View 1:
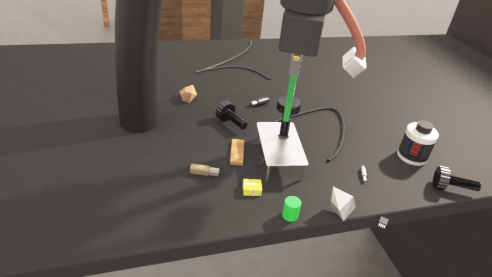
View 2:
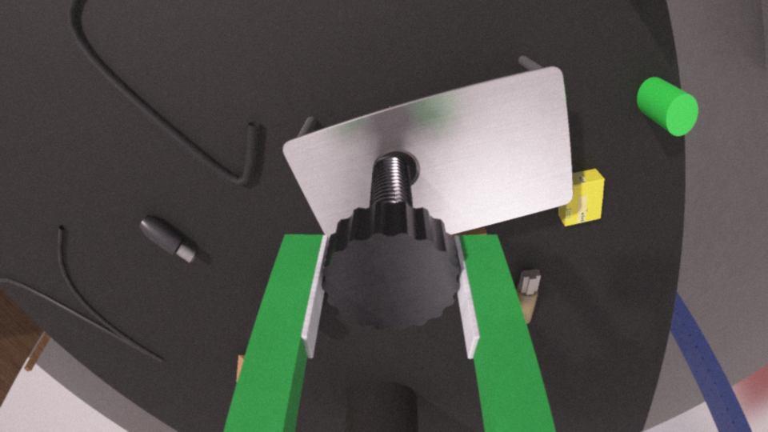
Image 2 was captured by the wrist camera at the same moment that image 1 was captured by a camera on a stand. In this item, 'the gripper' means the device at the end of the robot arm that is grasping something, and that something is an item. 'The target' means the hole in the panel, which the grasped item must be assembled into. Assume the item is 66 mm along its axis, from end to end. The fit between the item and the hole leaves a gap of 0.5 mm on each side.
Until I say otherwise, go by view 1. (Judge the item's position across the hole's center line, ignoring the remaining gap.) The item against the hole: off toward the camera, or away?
away
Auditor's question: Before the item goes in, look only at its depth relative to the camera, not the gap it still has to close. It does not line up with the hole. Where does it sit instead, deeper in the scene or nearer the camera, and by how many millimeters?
Deeper in the scene, 2.3 mm
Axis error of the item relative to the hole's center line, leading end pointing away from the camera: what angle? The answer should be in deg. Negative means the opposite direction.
0
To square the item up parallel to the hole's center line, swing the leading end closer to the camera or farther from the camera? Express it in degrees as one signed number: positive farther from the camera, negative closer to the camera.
0
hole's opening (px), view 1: (283, 136)
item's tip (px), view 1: (283, 134)
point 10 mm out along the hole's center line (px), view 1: (284, 131)
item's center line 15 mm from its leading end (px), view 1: (284, 127)
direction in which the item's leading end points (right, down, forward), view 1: [-0.09, 0.80, 0.59]
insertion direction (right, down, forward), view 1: [-0.09, 0.80, 0.59]
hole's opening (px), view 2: (396, 170)
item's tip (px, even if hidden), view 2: (391, 171)
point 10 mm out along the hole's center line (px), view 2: (396, 182)
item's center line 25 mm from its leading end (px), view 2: (391, 204)
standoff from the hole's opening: 0.16 cm
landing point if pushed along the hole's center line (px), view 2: (391, 169)
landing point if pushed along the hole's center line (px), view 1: (283, 135)
